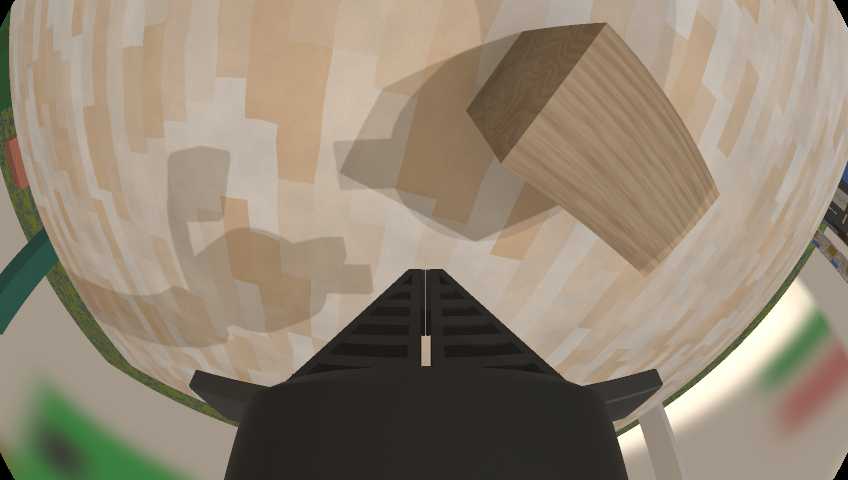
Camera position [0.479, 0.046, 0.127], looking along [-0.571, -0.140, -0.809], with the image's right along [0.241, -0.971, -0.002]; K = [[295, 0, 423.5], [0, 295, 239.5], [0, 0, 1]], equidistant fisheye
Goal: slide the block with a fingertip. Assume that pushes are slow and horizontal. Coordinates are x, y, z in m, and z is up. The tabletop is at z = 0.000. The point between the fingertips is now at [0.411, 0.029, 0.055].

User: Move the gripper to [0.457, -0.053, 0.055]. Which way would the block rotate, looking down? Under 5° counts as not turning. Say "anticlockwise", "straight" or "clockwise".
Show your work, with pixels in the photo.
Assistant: The push goes from [425, 283] to [666, 224].
In the photo, it goes mostly right.
The center of mass is at [592, 142]. Projected to the push's height, it's at [626, 167].
The push's line passes below the center of mass.
Pushing right, below the center of mass, turns it counterclockwise.
Answer: anticlockwise
